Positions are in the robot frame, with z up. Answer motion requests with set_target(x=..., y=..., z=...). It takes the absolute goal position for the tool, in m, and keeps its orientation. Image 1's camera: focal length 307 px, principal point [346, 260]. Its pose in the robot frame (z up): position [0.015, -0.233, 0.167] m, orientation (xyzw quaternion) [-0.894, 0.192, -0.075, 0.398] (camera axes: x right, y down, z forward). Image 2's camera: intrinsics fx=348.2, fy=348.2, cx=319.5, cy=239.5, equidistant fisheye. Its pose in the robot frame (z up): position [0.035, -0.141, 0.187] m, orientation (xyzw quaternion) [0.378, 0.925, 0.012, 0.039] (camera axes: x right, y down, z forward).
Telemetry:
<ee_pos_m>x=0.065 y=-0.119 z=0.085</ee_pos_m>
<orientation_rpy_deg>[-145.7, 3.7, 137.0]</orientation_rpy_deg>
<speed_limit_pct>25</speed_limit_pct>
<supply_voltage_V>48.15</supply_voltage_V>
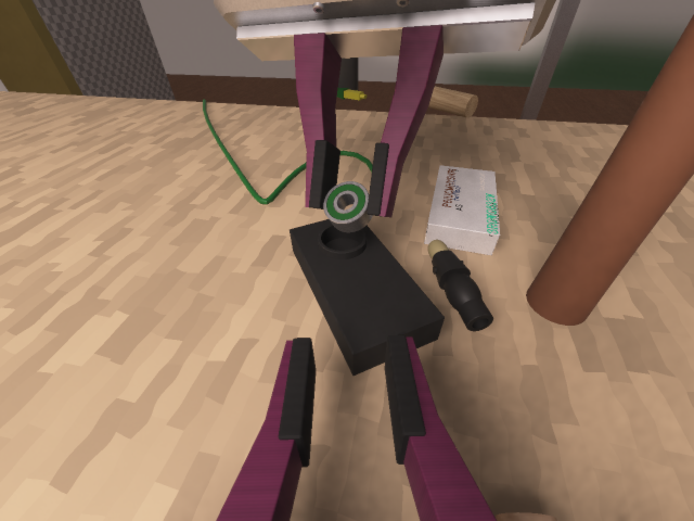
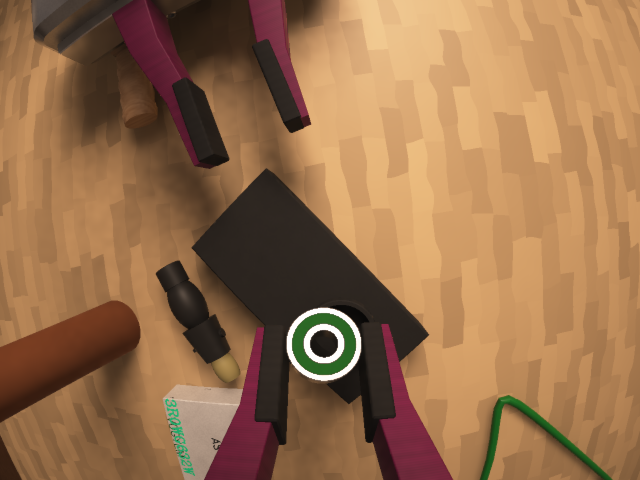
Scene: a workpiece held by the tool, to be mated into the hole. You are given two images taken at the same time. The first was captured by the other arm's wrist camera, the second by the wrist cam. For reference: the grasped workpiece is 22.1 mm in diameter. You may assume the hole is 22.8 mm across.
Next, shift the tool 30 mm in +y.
set_target(x=0.065, y=-0.089, z=0.085)

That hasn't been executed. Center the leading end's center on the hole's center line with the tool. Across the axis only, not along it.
set_target(x=0.062, y=-0.114, z=0.085)
